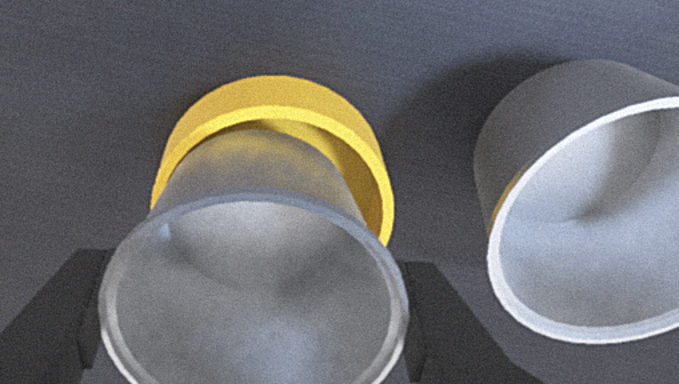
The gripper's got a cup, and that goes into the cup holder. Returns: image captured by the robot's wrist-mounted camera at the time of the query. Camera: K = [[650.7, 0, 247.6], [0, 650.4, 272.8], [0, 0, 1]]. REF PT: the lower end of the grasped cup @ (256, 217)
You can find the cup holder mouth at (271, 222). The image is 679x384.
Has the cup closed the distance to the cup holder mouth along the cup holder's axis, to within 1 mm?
Yes

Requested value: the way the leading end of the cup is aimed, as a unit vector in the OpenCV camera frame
[0.03, -0.59, 0.80]

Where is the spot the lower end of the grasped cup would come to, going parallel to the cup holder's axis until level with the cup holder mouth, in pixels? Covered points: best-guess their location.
(256, 217)

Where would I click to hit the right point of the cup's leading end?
(351, 219)

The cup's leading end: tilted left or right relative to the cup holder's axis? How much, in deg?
0 deg

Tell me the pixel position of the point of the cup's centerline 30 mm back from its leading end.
(253, 309)

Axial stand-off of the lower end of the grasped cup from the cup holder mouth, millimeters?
0.2 mm

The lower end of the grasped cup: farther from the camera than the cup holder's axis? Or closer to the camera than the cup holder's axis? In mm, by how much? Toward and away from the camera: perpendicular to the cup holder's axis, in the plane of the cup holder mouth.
Closer, 1.2 mm

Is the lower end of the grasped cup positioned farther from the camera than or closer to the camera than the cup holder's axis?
Closer

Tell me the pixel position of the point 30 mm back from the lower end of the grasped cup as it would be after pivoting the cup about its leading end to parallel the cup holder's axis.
(253, 309)
